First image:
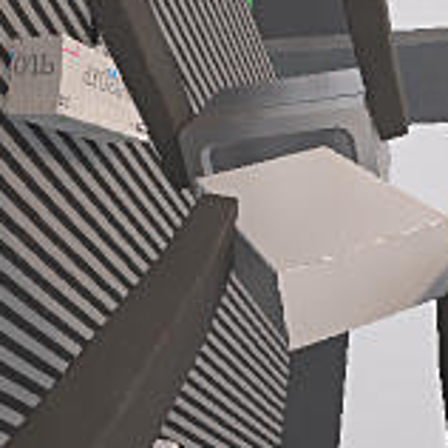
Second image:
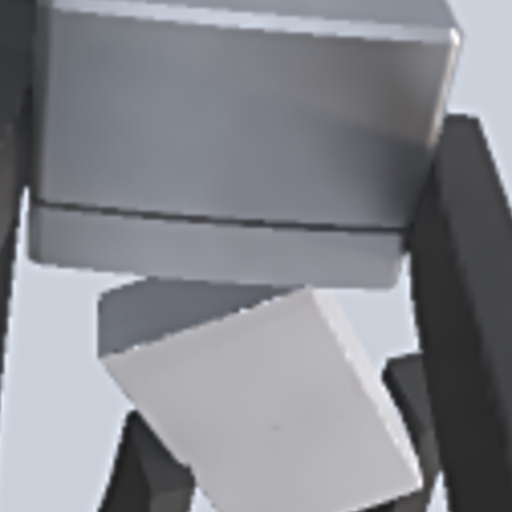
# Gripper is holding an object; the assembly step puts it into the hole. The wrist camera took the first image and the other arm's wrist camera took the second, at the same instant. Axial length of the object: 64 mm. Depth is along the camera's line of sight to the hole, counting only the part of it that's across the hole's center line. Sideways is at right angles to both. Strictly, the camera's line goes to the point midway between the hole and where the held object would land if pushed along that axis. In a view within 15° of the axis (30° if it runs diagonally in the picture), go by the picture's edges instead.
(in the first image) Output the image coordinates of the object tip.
(266, 191)
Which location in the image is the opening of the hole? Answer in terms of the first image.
(281, 176)
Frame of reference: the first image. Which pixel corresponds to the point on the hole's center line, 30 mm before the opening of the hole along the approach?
(261, 221)
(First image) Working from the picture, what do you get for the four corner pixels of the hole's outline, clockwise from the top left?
(205, 150), (346, 132), (358, 201), (221, 216)
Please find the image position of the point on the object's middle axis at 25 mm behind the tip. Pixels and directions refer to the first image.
(300, 221)
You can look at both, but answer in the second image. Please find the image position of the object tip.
(197, 290)
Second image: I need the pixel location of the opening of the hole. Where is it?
(212, 207)
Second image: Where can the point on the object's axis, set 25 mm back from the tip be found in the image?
(254, 378)
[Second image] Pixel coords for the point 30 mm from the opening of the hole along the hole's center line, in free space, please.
(192, 333)
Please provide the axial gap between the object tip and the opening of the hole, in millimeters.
17
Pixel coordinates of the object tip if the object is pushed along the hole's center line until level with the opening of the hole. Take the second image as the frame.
(209, 217)
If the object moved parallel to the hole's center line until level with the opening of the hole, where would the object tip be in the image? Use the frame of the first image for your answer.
(277, 168)
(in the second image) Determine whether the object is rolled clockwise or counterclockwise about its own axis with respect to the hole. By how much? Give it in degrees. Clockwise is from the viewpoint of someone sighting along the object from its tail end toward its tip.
3 degrees clockwise
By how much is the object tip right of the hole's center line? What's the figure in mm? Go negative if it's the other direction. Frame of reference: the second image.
0
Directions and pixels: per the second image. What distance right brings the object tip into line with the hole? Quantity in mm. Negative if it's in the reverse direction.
0
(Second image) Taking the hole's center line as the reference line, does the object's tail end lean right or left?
Right
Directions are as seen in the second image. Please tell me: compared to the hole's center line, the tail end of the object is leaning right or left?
Right
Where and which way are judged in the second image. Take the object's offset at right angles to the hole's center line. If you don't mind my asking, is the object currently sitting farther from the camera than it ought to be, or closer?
closer
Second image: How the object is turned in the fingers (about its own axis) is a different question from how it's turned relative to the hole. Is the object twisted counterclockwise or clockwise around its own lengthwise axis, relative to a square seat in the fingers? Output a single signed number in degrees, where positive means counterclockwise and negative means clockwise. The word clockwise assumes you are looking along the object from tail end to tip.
17
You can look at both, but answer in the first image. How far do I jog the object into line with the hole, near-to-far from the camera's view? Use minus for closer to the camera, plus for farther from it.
+2 mm
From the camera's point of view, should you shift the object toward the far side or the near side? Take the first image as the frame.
The far side
